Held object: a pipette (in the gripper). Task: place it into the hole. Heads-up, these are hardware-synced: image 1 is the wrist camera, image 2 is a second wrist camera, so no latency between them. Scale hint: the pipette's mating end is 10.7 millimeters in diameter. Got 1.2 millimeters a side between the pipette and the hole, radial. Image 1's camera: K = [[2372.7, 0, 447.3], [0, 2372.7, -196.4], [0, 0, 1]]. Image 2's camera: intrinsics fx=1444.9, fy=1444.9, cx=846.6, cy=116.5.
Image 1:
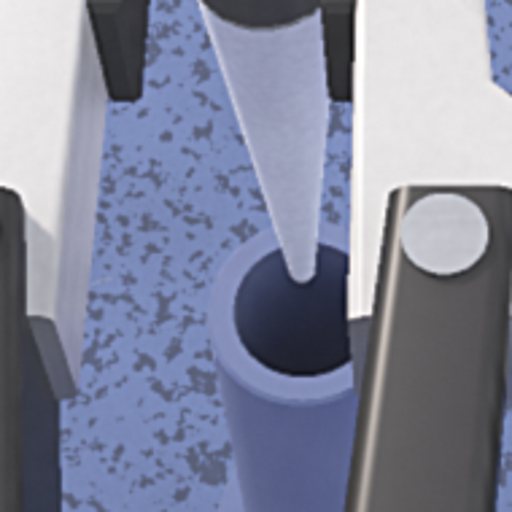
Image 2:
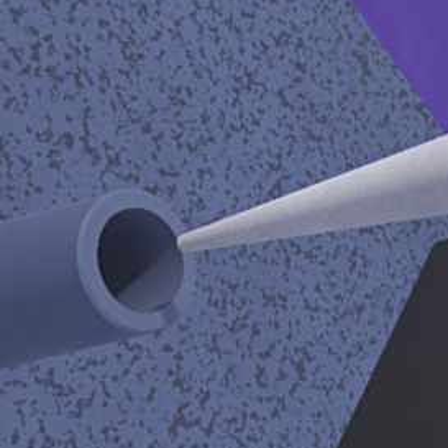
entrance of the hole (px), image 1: (305, 308)
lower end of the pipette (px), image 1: (302, 270)
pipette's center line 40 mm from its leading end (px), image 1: (275, 40)
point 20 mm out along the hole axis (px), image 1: (294, 209)
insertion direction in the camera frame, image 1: [0.00, 0.59, 0.81]
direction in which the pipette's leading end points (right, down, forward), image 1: [0.00, 0.59, 0.81]
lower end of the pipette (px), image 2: (184, 243)
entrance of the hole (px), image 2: (141, 260)
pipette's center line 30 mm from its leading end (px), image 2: (389, 190)
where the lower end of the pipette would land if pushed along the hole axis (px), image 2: (143, 254)
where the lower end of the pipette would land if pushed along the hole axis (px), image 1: (305, 300)

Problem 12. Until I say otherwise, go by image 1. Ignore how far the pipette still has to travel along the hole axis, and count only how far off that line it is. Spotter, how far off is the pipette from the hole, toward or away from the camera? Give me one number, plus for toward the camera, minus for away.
-1 mm

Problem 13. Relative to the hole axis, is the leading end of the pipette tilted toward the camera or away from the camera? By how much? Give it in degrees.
0 degrees
